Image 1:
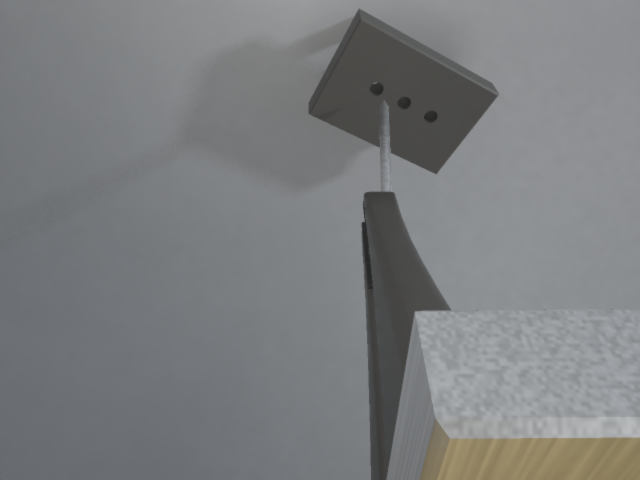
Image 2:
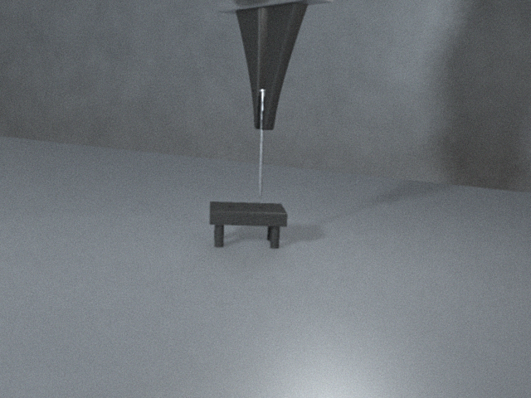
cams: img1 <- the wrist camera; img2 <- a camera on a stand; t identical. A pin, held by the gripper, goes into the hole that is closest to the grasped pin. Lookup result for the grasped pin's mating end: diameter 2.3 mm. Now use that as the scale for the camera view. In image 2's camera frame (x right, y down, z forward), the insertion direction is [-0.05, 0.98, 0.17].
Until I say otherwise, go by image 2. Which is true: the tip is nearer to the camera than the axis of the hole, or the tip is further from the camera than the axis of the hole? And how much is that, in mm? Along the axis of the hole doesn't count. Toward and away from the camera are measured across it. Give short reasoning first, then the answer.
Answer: Image 2: tip at (260, 199), hole at (262, 207)
Image 1: tip at (383, 99), hole at (376, 89)
Let g be the gap along the axis, d the offset away from image 2's camera, and s the offset to the right in image 2
s ≈ -1.5 mm
In image 2 it looks 4.7 mm out along the axis: 0.98 g + 0.19 d = 4.7
In image 1 it looks 1.1 mm across the axis (right is positive): -0.74 d - 0.67 s = 1.1
Solving: g = 4.8 mm, d = -0.1 mm
=> nearer, 0.1 mm

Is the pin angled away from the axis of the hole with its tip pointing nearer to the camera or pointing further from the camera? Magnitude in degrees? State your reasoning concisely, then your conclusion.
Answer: If it were straight, the pin would be seen about 80° from end-on
It's seen about 88° from end-on
Its back end leans 88 - 80 = 8° further from the camera, so its tip points nearer to the camera
=> nearer, 8°

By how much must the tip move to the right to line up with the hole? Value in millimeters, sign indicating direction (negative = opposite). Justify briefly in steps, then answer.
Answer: Tip at (260, 199), hole at (262, 207)
Gap along the axis ≈ 4.8 mm
Pushed straight in, it lands at (259, 207)
Its miss has a component of 2.7 px to the left
Scale that way ≈ 1.79 px/mm
Offset = 2.7 / 1.79 = 1.5 mm
=> +1.5

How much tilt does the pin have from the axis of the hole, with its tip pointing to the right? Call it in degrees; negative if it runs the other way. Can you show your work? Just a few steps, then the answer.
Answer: Tip at (260, 199)
50 mm back along its center line: (262, 109)
If it were straight, that would be at (264, 108)
The difference has a component of 1.5 px to the left
At about 1.82 px/mm, that's 1.5 / 1.82 = 0.8 mm
Its back end leans asin(0.8 / 50) = 1° that way, so its tip points to the right
=> +1
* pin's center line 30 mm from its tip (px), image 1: (386, 179)
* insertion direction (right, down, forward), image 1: [0.00, -0.65, 0.76]
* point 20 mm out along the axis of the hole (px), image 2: (264, 172)
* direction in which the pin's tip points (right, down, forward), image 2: [-0.03, 1.00, 0.02]
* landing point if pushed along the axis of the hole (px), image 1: (381, 91)

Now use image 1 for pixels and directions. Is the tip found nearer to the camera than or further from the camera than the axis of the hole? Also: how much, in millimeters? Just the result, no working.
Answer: further, 1.0 mm

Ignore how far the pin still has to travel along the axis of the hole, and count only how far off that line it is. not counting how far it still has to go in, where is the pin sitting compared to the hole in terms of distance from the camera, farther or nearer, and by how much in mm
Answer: farther, 1.0 mm
